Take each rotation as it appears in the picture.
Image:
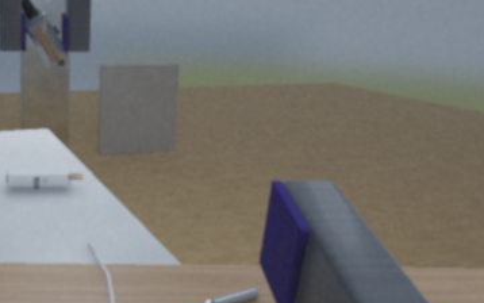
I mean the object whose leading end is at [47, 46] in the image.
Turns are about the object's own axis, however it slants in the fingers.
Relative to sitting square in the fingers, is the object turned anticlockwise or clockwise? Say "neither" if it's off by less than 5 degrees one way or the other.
Anticlockwise

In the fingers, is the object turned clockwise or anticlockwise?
Anticlockwise
